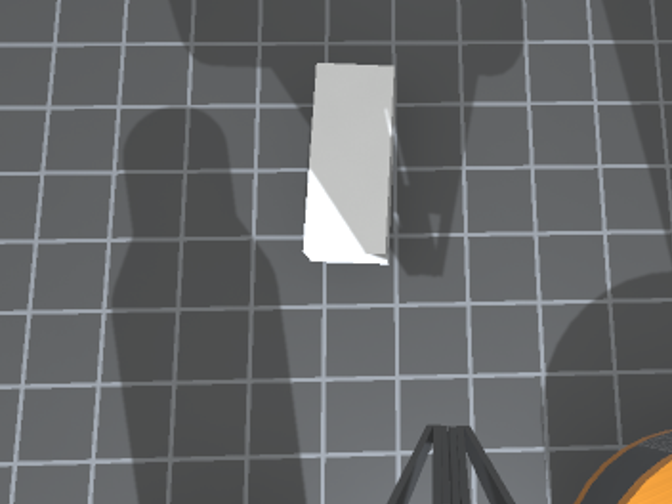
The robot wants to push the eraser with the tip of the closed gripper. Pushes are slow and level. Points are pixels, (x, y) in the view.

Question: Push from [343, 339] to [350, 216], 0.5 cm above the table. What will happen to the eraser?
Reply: It slides along with almost no turn.
